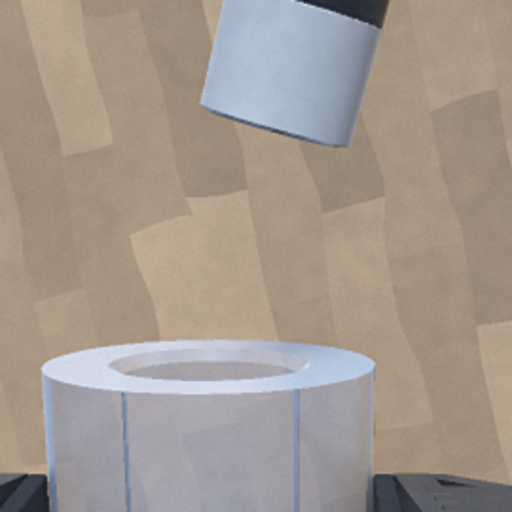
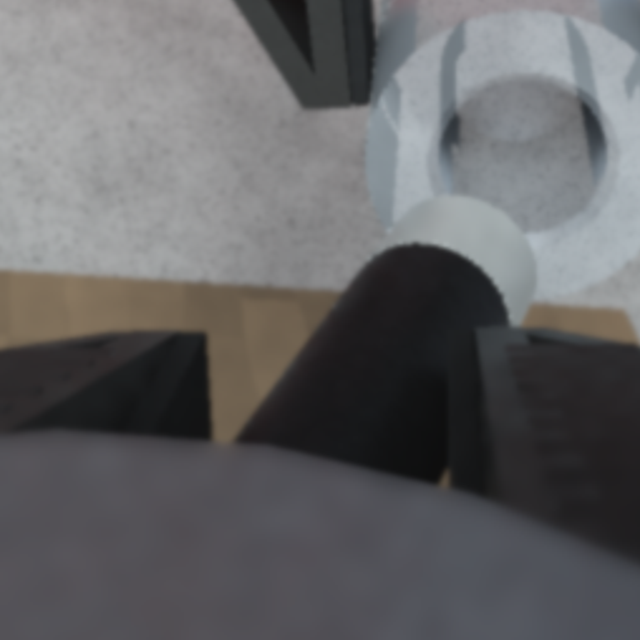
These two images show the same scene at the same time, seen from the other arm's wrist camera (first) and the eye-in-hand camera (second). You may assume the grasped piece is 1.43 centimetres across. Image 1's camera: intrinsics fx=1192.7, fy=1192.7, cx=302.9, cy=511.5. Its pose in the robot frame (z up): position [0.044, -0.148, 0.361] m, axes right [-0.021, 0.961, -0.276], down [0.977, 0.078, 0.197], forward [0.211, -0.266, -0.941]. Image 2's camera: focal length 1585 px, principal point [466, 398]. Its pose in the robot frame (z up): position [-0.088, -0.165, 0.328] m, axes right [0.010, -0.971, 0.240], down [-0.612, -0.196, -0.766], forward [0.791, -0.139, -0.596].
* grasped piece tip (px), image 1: [274, 129]
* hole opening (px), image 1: [210, 363]
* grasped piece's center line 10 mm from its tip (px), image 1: [302, 15]
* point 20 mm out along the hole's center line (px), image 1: [205, 148]
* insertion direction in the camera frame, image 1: [0.00, 0.96, 0.28]
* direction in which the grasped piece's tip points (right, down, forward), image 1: [-0.26, 0.91, 0.34]
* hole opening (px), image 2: [523, 163]
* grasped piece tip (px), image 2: [460, 267]
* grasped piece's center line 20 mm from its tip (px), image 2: [396, 371]
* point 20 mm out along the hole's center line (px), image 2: [531, 257]
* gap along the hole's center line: 21.8 mm
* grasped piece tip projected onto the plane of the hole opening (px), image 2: [459, 163]
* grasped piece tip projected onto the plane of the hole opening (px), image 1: [276, 363]
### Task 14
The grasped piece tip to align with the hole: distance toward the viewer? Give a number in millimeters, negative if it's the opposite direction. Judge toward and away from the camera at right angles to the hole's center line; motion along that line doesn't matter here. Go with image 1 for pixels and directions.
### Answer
-0.6
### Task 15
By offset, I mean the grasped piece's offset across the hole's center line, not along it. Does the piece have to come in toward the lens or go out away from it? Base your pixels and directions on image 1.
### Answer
out
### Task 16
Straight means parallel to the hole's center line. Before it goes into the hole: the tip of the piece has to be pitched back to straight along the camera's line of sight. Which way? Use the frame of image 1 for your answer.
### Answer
Toward the lens
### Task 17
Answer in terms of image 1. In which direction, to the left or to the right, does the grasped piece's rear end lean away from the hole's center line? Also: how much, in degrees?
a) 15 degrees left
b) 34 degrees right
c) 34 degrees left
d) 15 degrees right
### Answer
d
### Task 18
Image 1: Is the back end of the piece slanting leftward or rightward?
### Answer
It slants rightward.
